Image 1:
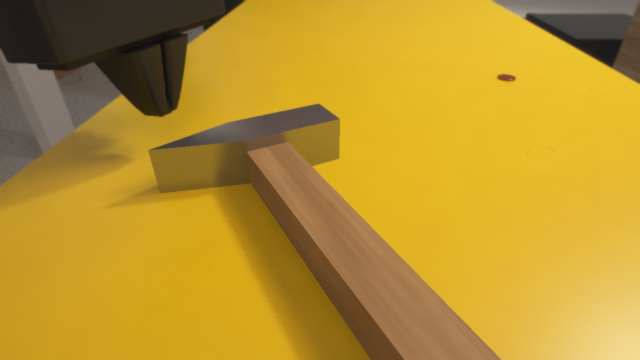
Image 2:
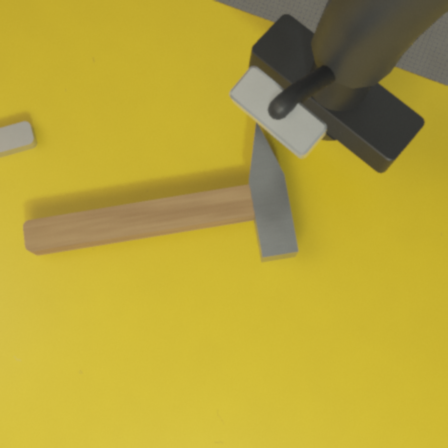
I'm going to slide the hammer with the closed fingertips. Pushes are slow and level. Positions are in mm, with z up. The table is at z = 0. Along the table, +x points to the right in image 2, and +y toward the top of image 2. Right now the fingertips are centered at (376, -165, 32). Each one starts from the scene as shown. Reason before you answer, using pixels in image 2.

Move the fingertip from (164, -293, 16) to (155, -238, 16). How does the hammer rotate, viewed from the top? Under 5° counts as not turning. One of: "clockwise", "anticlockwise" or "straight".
Center of mass: (256, 205)
Path: (79, 273) to (71, 212)
Looking along the push, its line passes 165 mm left of the center of mass.
Pushing on the left turns it clockwise.
Answer: clockwise

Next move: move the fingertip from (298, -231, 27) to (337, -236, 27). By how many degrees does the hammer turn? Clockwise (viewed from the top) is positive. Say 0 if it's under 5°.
Center of mass: (256, 205)
Path: (231, 201) to (275, 206)
Looking along the push, its line passes 2 mm right of the center of mass.
That leaves almost no lever to turn it.
Answer: 0
